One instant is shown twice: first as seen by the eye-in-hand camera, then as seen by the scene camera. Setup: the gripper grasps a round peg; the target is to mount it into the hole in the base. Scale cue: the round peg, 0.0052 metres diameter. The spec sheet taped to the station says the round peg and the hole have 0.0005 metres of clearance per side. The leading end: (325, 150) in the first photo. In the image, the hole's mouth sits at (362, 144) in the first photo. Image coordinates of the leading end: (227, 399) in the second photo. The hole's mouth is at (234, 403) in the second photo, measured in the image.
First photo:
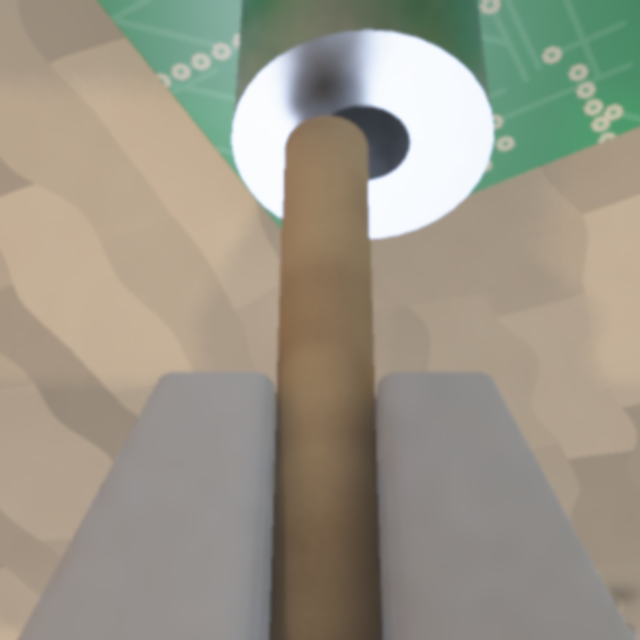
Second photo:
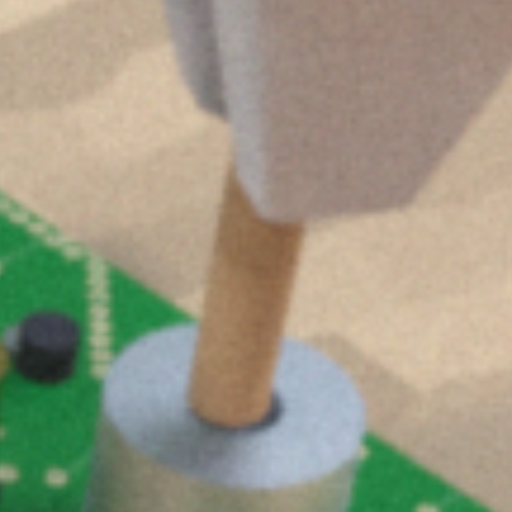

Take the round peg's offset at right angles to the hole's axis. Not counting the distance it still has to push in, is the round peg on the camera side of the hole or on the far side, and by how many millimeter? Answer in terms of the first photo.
On the camera side, 1.7 mm.

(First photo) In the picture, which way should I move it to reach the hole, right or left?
right

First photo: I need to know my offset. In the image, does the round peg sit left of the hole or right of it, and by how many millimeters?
Left of it, 2.3 mm
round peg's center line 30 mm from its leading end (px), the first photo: (325, 585)
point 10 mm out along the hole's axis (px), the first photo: (365, 259)
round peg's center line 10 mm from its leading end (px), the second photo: (252, 273)
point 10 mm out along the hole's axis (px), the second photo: (258, 279)
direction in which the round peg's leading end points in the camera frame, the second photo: [0.00, 0.75, 0.66]
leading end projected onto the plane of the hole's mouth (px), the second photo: (221, 429)
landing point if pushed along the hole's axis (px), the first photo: (325, 123)

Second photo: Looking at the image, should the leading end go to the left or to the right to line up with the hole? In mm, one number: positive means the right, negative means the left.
0.5
